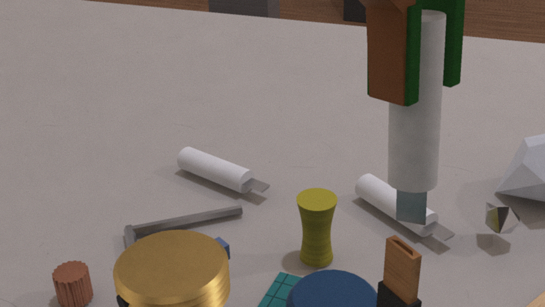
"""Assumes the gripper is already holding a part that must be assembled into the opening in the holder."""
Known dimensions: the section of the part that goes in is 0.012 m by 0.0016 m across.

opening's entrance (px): [403, 246]
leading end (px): [411, 221]
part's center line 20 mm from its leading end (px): [412, 177]
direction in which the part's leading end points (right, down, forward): [0.06, 0.91, 0.42]
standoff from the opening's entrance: 6.8 mm
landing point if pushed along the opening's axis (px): [409, 235]
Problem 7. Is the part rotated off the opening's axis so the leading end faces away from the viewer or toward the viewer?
toward
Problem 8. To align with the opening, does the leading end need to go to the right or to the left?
left
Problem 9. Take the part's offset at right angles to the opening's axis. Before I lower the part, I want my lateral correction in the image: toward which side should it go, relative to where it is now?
The left.
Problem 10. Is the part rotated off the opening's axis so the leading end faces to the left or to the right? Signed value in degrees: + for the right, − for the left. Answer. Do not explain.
3
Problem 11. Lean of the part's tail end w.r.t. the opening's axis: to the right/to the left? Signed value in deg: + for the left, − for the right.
3
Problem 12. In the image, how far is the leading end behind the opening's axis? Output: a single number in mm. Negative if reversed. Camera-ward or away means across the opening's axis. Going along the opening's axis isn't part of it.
7.7
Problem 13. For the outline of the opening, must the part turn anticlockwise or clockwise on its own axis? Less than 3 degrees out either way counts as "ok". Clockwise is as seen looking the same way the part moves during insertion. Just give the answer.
clockwise
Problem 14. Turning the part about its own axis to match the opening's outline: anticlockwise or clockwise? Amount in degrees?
clockwise, 33 degrees
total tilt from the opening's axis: 5 degrees
